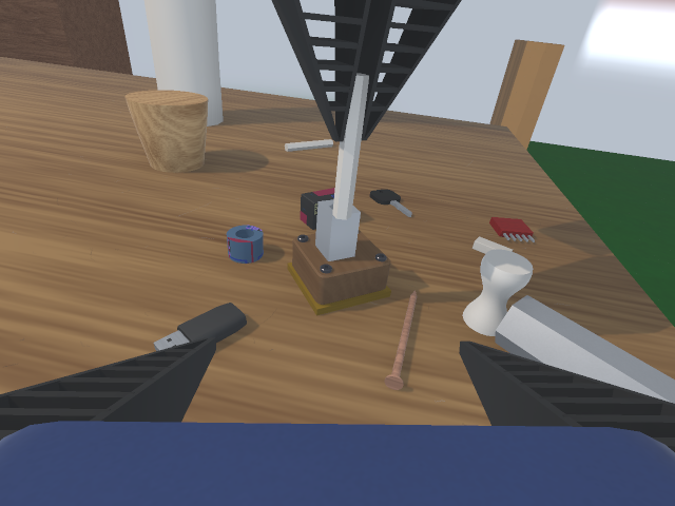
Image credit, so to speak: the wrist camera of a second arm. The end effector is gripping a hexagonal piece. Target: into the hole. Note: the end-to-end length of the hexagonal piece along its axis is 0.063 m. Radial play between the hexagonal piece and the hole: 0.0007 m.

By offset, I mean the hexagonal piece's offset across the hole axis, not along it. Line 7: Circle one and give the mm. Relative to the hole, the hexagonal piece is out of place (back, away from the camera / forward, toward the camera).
Forward, toward the camera, 16 mm
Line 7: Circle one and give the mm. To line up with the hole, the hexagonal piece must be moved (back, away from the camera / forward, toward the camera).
Back, away from the camera, 16 mm
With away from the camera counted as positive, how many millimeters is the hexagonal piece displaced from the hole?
-16 mm
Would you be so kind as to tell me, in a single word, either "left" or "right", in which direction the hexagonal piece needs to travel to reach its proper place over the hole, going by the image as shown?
left
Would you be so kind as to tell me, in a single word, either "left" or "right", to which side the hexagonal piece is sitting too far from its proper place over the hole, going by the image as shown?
right
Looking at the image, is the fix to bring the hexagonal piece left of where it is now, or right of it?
The fix is to bring it left.
